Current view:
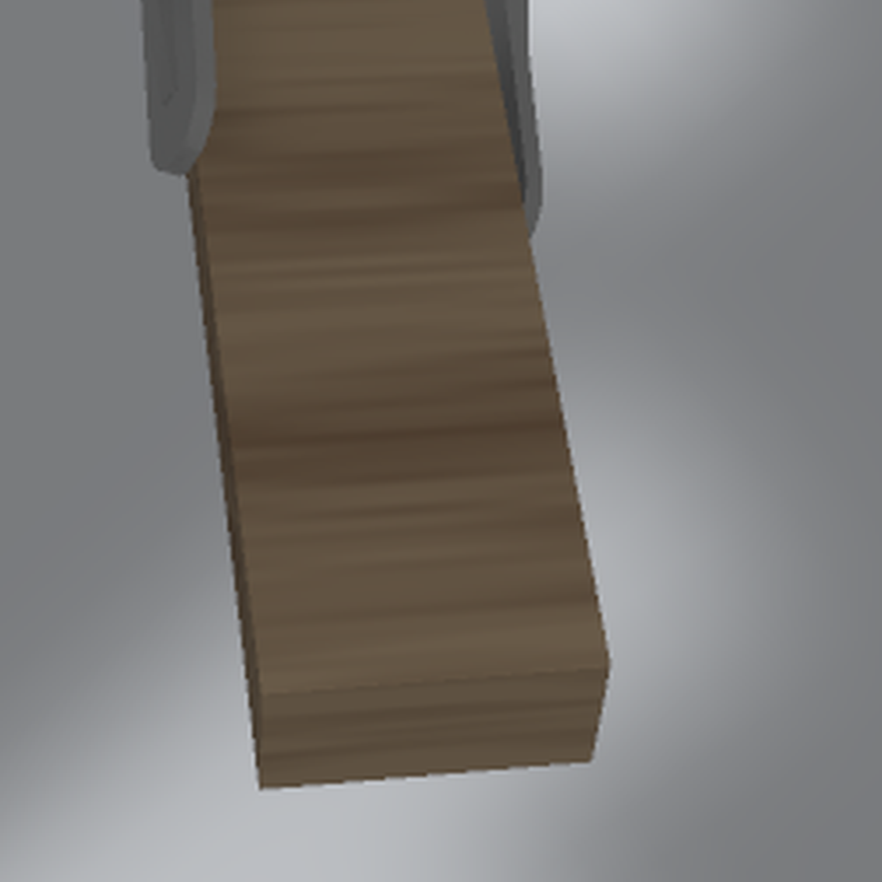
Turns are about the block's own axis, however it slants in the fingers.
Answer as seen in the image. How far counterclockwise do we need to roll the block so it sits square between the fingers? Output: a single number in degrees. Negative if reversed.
-24
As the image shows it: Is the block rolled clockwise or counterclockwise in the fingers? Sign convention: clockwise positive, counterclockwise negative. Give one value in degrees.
-24
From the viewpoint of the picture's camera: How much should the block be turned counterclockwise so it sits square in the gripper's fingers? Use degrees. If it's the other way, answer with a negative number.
-24
